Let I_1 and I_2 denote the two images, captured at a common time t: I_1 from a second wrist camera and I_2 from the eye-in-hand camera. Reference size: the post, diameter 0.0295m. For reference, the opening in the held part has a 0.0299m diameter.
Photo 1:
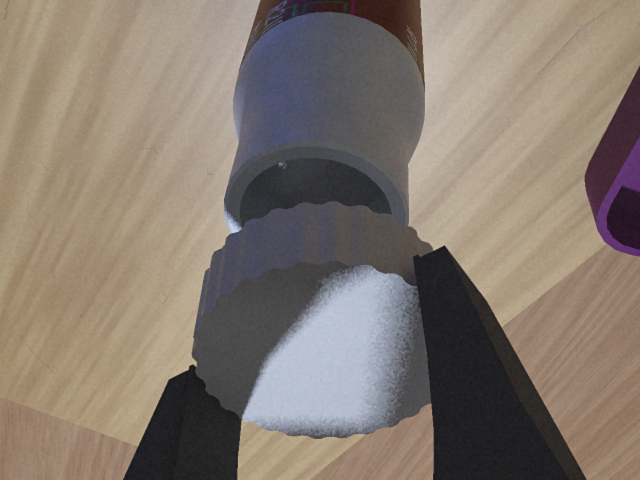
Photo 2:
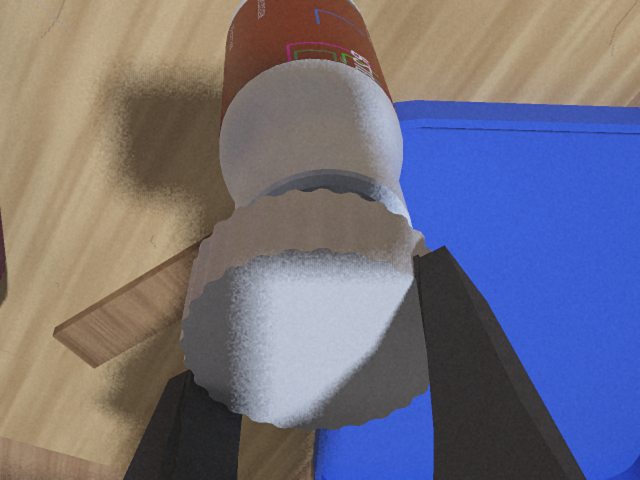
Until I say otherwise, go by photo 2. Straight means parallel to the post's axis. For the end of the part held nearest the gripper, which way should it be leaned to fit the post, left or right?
right
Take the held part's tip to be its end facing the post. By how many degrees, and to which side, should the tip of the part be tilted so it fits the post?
5° to the left
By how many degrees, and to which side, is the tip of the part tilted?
5° to the right
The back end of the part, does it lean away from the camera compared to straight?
Yes
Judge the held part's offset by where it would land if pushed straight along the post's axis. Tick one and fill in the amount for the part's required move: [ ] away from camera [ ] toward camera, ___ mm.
Away from camera, 3 mm
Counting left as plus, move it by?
-2 mm
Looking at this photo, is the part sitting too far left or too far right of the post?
It's sitting too far left.
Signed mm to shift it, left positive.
-2 mm
